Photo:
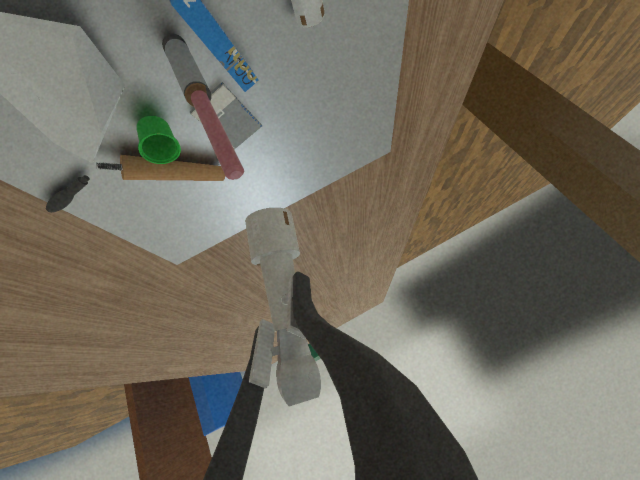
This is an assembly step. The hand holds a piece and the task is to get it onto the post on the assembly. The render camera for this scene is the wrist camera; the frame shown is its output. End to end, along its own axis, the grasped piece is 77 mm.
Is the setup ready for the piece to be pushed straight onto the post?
Not yet. Swing the piece's rear end 15° right and 8° closer to the camera, pivoting on its leading end. Shift the piece 5.2 mm left and 1.5 mm closer to the camera. Then guide it straight on.

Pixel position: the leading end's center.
(268, 217)

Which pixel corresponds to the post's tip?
(236, 175)

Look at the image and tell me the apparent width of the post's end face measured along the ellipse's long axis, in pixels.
12

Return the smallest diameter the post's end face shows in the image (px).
8

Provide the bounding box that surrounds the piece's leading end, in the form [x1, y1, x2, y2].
[245, 207, 291, 227]

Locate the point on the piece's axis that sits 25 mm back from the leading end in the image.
(278, 269)

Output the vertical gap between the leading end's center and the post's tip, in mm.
30.2

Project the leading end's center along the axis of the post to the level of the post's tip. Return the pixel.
(246, 173)
